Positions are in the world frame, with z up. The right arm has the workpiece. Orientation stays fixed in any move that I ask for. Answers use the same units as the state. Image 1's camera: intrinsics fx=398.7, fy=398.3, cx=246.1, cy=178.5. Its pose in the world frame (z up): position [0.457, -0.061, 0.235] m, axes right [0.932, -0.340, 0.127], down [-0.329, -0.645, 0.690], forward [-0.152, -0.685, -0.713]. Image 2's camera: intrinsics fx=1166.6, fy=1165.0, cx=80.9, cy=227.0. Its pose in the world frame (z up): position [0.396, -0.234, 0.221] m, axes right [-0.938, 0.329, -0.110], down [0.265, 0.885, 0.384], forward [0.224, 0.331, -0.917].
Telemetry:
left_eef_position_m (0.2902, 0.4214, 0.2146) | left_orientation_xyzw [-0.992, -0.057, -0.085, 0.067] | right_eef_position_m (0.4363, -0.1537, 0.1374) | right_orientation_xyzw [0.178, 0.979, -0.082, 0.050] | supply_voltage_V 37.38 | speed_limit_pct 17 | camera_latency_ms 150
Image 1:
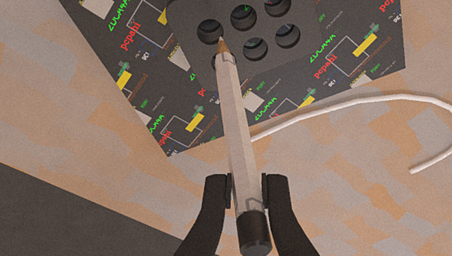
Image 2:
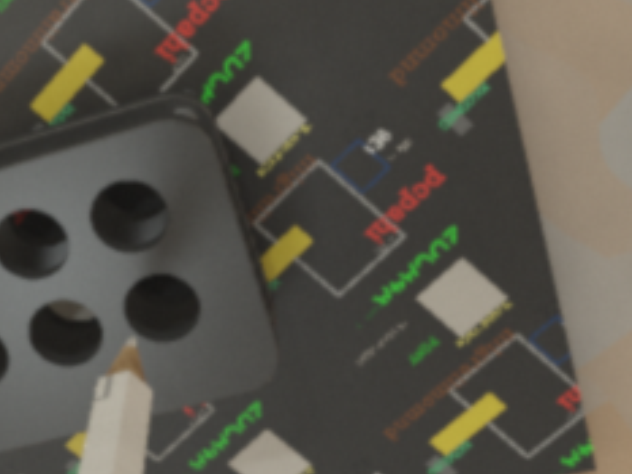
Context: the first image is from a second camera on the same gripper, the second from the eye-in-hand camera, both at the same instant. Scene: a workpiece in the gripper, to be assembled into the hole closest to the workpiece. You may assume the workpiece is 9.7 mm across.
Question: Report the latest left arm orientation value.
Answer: [-0.992, -0.057, -0.085, 0.067]
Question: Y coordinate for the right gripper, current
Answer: -0.1537
